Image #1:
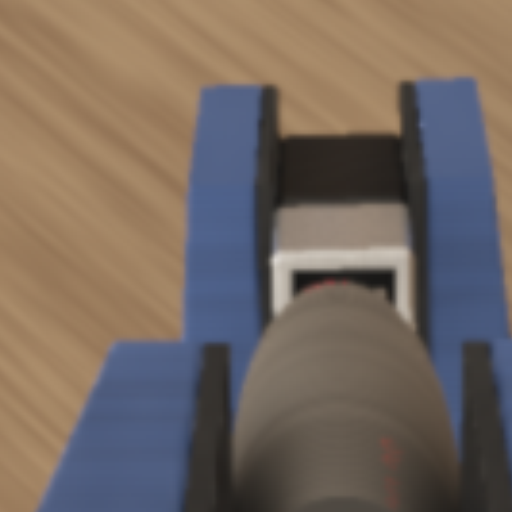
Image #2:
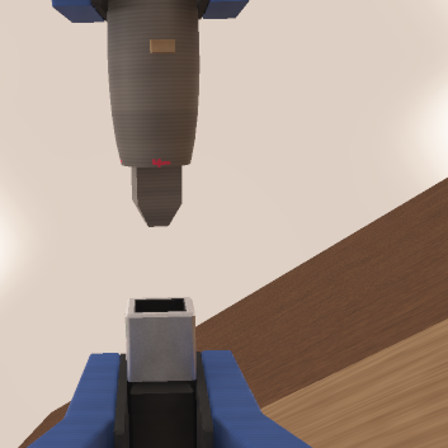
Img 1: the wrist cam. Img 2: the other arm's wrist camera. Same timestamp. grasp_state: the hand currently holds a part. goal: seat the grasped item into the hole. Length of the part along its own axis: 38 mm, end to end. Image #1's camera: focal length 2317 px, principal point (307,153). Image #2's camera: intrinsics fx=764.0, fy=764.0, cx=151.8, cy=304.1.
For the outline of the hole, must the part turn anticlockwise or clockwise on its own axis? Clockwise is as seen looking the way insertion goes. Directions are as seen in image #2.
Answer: clockwise
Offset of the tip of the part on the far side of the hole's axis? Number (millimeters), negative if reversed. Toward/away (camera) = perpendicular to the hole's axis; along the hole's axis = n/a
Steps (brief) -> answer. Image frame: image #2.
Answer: Image #2: tip at (157,225), hole at (159,305)
Image #1: tip at (342,321), hole at (344,317)
Let g be the gap along the axis, d the offset away from image #2's camera, and s the offset to the right in image #2
s ≈ -0.1 mm
In image #2 it looks 11.9 mm out along the axis: 0.97 g + 0.26 d = 11.9
In image #1 it looks 0.3 mm out along the axis: 0.37 g - 0.93 d = 0.3
Solving: g = 11.2 mm, d = 4.1 mm
Answer: 4.1
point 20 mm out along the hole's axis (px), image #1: (347,436)
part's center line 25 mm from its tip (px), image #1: (346,490)
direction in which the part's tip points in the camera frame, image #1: [0.01, -0.31, 0.95]
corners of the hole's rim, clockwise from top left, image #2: (135,299), (183,298), (185,311), (134,312)
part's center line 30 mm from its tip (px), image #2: (152,9)
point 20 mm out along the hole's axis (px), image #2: (156,167)
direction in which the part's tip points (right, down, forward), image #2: [0.02, 0.97, 0.26]
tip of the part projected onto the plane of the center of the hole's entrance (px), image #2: (158,298)
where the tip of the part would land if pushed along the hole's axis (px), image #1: (341,262)
